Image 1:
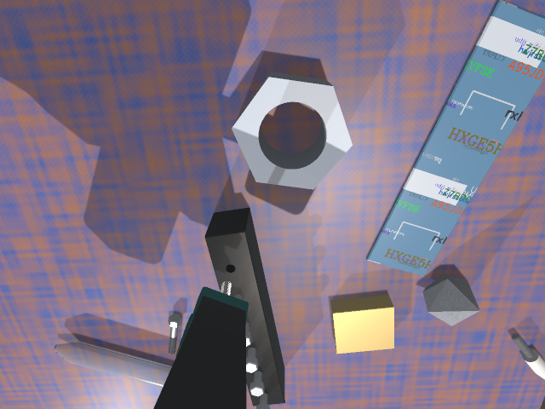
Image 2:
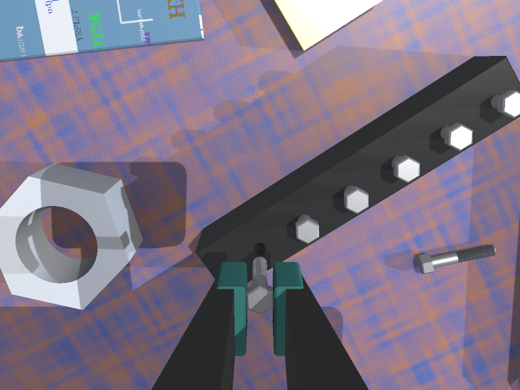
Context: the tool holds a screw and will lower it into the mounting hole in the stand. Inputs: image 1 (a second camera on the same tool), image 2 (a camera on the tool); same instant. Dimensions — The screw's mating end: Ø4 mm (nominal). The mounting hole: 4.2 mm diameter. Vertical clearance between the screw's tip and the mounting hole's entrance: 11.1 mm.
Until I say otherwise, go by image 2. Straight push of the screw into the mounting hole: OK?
Yes. It's lined up and straight, so slide it straight in.
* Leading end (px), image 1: [226, 284]
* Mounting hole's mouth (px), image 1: [230, 268]
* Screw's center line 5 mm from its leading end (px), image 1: [225, 293]
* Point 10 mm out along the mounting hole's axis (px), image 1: [227, 283]
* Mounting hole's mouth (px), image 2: [259, 249]
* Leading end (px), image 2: [259, 263]
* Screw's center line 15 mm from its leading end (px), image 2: [259, 284]
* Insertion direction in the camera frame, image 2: [0.00, -0.25, 0.97]
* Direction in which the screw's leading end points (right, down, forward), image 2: [0.00, -0.22, 0.97]
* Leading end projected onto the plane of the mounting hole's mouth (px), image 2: [259, 249]
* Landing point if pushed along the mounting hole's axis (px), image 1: [230, 268]
